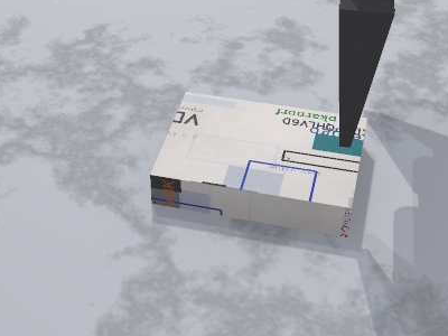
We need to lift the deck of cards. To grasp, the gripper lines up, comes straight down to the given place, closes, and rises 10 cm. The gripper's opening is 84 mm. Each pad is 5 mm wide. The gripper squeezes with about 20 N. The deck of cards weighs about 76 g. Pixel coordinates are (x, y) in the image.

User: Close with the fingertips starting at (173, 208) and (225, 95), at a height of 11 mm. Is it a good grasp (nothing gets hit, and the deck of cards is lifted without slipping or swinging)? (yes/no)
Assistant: yes
